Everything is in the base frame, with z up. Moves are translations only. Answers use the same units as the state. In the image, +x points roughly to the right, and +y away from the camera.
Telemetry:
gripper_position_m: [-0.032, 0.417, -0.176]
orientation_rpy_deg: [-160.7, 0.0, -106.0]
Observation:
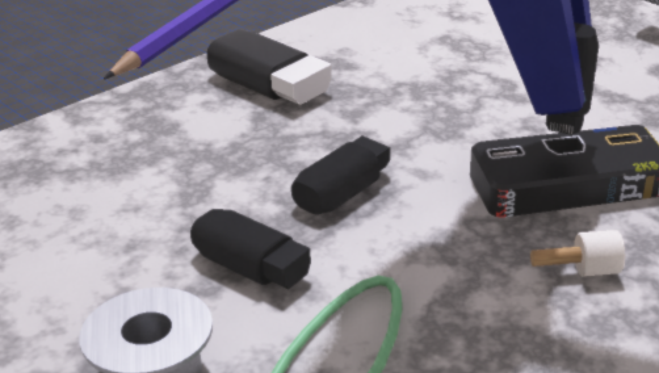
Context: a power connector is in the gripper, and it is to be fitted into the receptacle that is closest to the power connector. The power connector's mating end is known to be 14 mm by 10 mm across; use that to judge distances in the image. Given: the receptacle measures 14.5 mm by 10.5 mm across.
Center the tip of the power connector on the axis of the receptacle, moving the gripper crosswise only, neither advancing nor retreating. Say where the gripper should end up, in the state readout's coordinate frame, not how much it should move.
[-0.030, 0.418, -0.176]
